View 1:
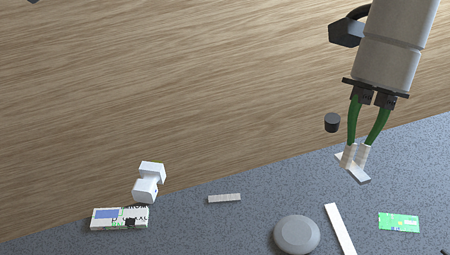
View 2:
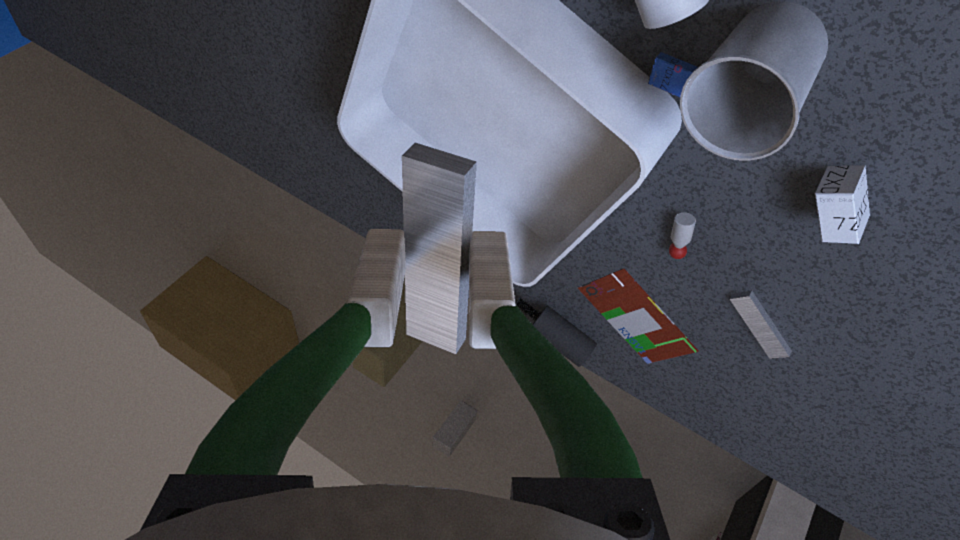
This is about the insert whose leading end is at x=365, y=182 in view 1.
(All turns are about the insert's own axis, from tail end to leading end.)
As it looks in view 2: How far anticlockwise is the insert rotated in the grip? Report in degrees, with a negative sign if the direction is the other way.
-25
